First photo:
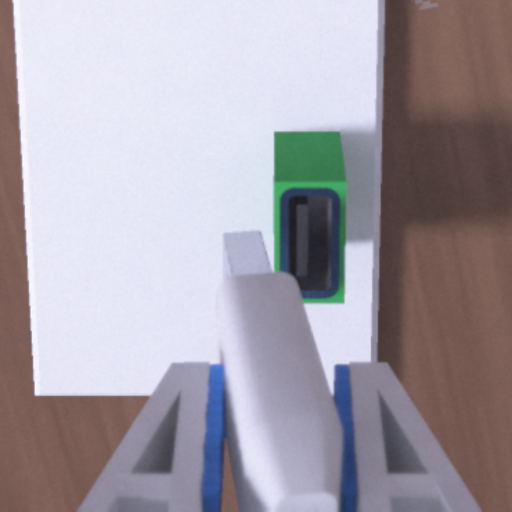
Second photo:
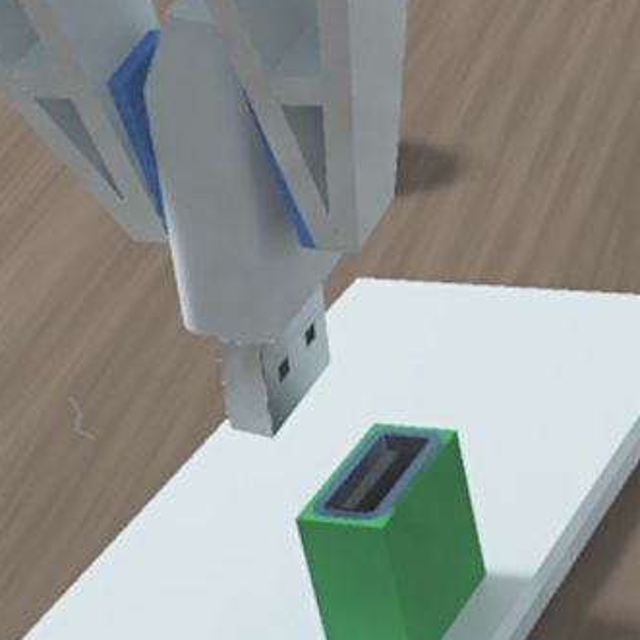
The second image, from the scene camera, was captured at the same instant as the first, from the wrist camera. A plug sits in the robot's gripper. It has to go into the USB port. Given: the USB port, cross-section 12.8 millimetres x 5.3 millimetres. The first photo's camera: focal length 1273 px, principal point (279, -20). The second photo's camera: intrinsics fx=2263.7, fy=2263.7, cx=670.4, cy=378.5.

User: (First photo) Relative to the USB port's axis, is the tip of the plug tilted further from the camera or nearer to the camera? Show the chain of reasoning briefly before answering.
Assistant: If it were straight, the plug would be seen about 28° from end-on
It's seen about 34° from end-on
Its back end leans 34 - 28 = 6° further from the camera, so its tip points nearer to the camera
Answer: Nearer
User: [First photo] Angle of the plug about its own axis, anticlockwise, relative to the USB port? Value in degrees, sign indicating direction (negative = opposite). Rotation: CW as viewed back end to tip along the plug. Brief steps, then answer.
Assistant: Across its tip, its midline runs from (222, 276) to (260, 273)
Matched to the USB port, that would run from (222, 276) to (260, 273)
So it's rolled about 0°
Answer: 0
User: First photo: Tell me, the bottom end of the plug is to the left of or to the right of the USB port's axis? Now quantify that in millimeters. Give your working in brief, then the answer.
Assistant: Tip at (241, 274), USB port at (309, 243)
Gap along the axis ≈ 7.7 mm
Pushed straight in, it lands at (243, 245)
Its miss has a component of 66.1 px to the left
Scale that way ≈ 8.11 px/mm
Offset = 66.1 / 8.11 = 8.2 mm
Answer: Left, 8.2 mm
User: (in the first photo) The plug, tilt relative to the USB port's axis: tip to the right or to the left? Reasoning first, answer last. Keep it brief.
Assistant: Tip at (241, 274)
30 mm back along its center line: (283, 448)
If it were straight, that would be at (232, 425)
The difference has a component of 50.5 px to the right
At about 10.5 px/mm, that's 50.5 / 10.5 = 4.8 mm
Its back end leans asin(4.8 / 30) = 9° that way, so its tip points to the left
Answer: Left
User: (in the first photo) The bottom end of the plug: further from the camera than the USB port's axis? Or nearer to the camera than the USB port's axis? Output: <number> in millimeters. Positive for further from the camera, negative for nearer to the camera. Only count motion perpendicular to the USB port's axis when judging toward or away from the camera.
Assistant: 0.2
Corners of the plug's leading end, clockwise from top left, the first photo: (222, 231), (260, 228), (260, 316), (223, 319)
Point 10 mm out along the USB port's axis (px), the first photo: (311, 282)
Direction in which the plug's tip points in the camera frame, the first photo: [-0.16, -0.34, 0.93]
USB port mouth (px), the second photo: (377, 472)
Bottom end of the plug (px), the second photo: (281, 396)
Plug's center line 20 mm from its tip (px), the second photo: (255, 215)
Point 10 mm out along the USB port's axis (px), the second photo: (356, 379)
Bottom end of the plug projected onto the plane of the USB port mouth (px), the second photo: (299, 466)
